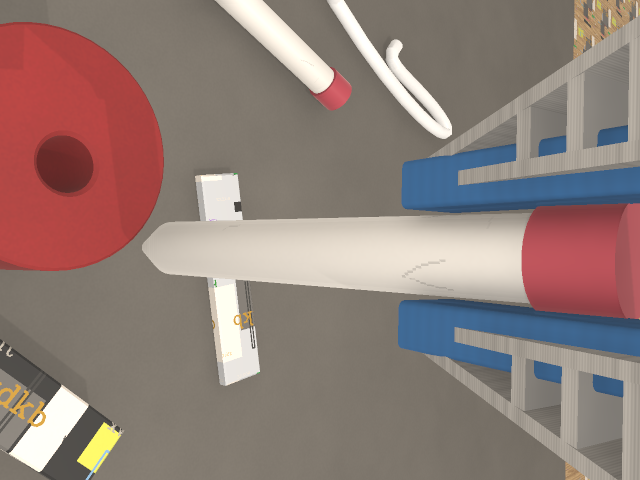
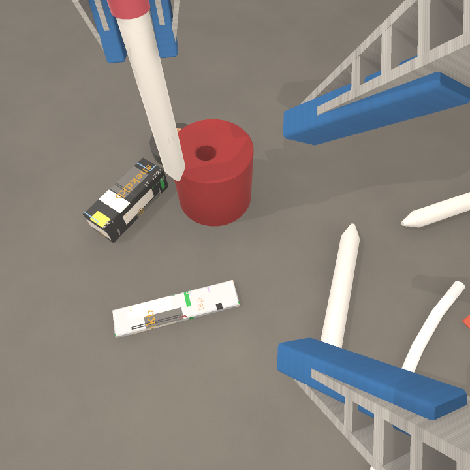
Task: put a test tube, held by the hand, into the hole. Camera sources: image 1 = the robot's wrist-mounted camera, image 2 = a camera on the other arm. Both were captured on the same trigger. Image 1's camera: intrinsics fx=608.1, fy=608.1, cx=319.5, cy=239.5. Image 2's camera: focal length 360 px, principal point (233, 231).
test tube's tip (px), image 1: (147, 247)
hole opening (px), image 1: (67, 163)
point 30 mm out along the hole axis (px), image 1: (147, 144)
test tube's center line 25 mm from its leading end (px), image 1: (215, 249)
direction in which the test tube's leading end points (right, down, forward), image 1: [-0.73, -0.01, 0.68]
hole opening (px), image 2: (206, 151)
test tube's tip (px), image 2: (177, 179)
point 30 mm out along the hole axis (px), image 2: (201, 110)
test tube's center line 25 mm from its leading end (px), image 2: (169, 147)
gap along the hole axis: 0 mm
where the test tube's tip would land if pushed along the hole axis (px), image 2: (178, 179)
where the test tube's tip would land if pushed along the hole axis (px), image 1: (146, 247)

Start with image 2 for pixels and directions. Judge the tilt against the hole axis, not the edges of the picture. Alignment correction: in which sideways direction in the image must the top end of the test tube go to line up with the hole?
Right

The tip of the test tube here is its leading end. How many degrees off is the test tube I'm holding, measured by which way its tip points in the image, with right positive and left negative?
2°

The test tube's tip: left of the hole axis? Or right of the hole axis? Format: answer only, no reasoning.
left

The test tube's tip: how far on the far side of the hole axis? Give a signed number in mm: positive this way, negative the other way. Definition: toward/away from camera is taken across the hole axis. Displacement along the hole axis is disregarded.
-17

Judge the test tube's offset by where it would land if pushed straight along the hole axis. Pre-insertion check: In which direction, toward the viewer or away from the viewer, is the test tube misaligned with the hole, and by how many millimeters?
Toward the viewer, 17 mm
